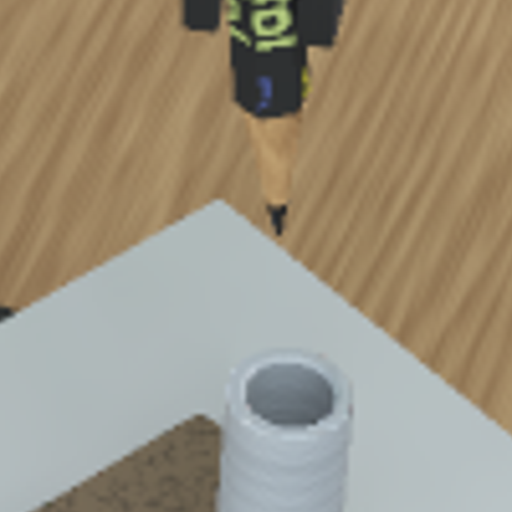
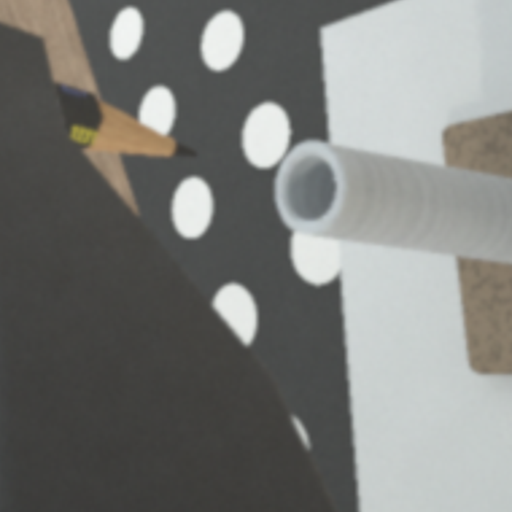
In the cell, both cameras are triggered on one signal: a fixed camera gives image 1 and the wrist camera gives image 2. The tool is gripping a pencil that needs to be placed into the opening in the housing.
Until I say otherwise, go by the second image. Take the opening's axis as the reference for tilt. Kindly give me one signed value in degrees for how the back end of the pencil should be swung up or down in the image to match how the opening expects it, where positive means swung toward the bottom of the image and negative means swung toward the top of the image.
+4.7°
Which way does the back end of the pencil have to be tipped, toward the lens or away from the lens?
Away from the lens
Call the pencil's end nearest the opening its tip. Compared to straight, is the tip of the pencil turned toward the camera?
No
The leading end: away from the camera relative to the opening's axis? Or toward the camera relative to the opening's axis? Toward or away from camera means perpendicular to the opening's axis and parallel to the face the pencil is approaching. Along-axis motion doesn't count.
toward
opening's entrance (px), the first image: x=289, y=391
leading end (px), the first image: x=278, y=232
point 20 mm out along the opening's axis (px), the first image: x=298, y=280
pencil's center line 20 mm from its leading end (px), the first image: x=272, y=115
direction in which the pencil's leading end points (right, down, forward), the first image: [0.07, 0.84, 0.53]
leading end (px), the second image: x=195, y=154
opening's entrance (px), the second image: x=308, y=187
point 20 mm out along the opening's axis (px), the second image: x=221, y=173
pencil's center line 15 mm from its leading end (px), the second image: x=125, y=134
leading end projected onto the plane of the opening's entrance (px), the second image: x=317, y=175
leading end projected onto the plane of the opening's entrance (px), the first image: x=267, y=386
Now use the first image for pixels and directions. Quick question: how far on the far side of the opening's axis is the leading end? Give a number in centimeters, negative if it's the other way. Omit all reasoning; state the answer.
0.0
